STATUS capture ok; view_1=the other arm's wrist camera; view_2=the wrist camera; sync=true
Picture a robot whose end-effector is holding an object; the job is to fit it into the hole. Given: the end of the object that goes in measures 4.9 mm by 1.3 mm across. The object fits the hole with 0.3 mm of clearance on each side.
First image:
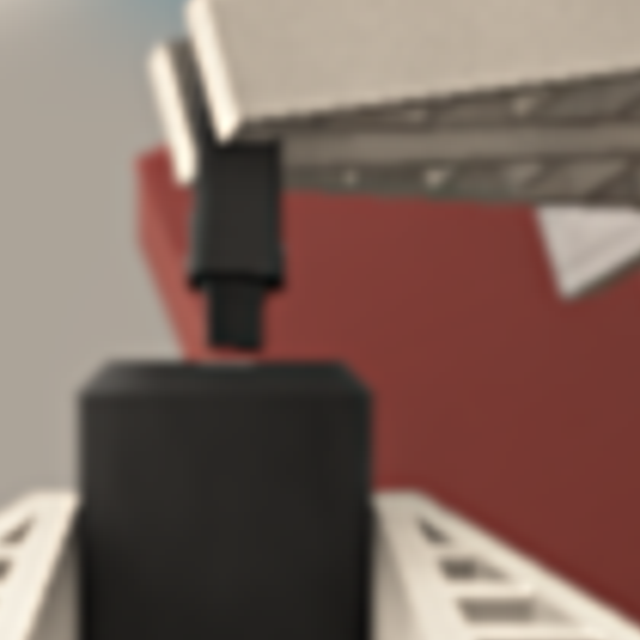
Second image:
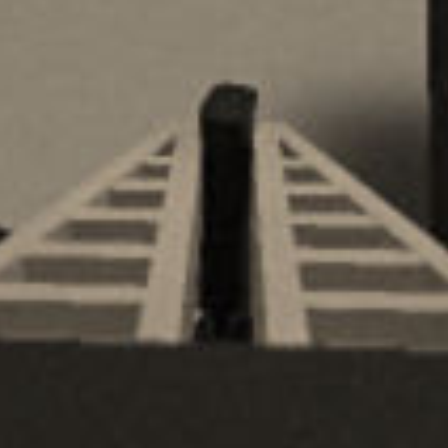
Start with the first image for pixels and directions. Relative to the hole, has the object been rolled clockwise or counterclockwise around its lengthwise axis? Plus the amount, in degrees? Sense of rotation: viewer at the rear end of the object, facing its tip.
Hard to tell from this view: somewhere between 14 degrees clockwise and 15 degrees counterclockwise. A closer look or another angle would help.
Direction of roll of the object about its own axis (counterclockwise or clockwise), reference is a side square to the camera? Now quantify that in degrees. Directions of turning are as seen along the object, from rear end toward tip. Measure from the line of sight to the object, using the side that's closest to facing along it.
Hard to tell from this view: probably between 20 degrees clockwise and 25 degrees counterclockwise. A closer look or another angle would help.
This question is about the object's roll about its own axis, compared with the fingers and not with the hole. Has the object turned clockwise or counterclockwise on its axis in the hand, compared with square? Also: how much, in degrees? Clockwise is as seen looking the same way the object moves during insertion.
Unclear from this view: somewhere between 23 degrees clockwise and 5 degrees counterclockwise. I'd look again from closer, or from another side.
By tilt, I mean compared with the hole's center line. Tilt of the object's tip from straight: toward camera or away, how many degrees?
Toward, 18°
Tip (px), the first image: (234, 349)
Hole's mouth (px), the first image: (248, 360)
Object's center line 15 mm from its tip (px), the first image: (237, 172)
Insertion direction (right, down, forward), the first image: [0.00, 1.00, 0.02]
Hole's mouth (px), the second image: (234, 337)
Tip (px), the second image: (223, 325)
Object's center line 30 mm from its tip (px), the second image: (228, 126)
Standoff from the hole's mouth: 0.09 cm
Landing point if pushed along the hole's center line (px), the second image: (225, 331)
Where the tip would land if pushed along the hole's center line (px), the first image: (234, 360)
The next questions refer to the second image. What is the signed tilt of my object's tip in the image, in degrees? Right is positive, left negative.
-15°
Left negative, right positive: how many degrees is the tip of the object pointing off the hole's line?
-15°
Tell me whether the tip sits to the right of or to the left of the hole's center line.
Left
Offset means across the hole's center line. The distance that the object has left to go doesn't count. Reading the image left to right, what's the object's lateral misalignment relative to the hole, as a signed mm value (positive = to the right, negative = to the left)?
-0.9 mm
